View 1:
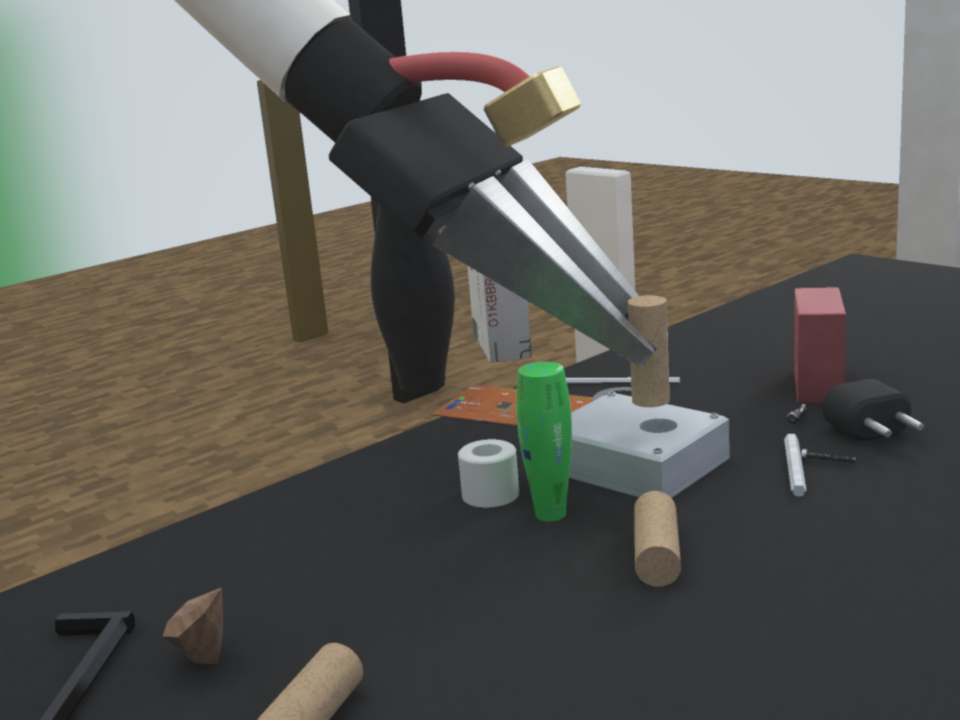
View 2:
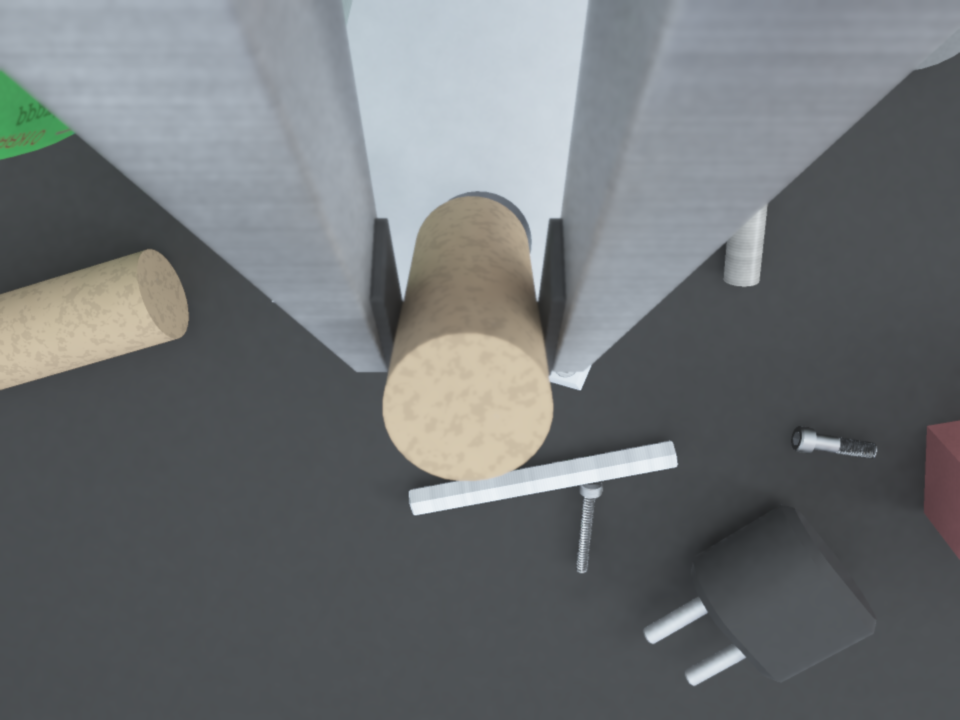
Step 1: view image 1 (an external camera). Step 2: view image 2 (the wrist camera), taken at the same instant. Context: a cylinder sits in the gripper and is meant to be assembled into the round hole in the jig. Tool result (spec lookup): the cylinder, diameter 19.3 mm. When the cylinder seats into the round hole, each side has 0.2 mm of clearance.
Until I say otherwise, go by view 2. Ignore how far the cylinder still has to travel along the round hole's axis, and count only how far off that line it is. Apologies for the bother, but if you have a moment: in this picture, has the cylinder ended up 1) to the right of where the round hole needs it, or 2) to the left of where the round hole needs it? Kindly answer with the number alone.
2
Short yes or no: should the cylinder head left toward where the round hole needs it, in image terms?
No
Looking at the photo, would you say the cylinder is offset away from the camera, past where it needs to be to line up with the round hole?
No
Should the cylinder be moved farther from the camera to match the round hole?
Yes
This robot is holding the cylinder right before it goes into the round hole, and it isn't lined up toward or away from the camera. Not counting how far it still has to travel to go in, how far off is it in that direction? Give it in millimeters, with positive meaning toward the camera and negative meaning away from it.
+3.3 mm
